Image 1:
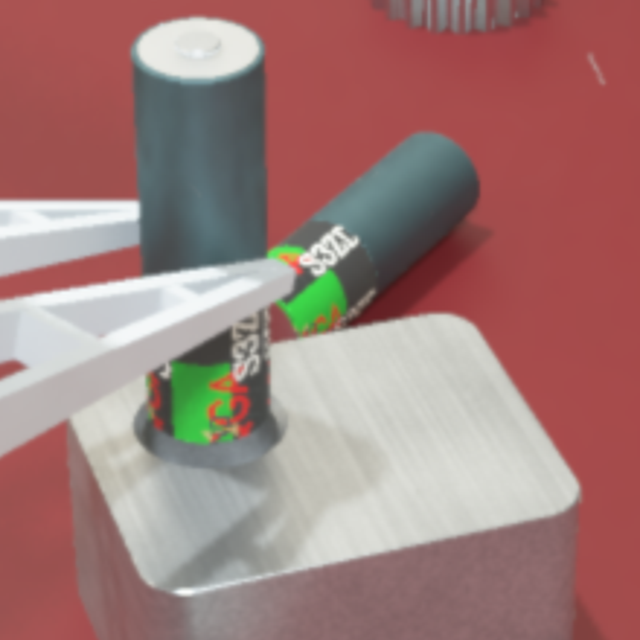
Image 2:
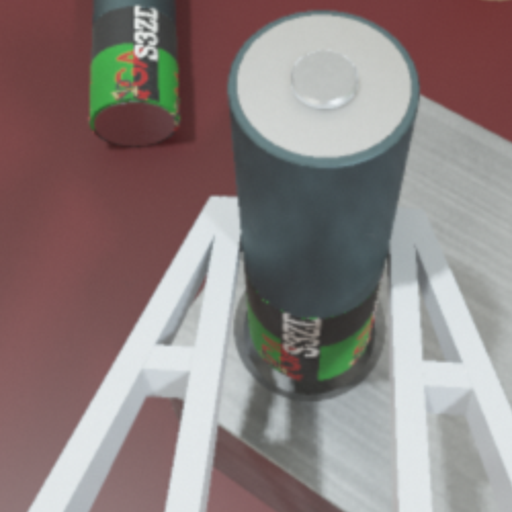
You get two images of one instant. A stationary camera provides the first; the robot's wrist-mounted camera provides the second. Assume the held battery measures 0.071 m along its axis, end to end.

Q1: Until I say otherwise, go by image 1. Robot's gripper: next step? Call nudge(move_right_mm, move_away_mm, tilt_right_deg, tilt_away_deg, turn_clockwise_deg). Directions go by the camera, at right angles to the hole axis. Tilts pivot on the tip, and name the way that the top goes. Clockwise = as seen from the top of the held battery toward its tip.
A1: nudge(0.2, 0.3, 0, 0, 0)
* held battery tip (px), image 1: (209, 408)
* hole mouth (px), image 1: (210, 422)
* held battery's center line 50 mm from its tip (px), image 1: (201, 157)
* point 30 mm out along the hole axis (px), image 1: (205, 276)
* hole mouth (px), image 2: (309, 325)
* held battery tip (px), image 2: (310, 320)
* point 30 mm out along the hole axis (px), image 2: (312, 251)
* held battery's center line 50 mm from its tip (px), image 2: (318, 174)
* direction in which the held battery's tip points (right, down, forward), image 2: [-0.02, 0.55, 0.83]
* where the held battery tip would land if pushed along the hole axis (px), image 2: (310, 327)
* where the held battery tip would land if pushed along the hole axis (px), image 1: (209, 423)
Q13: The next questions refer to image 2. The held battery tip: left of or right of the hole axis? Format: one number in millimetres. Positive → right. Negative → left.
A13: 0.1
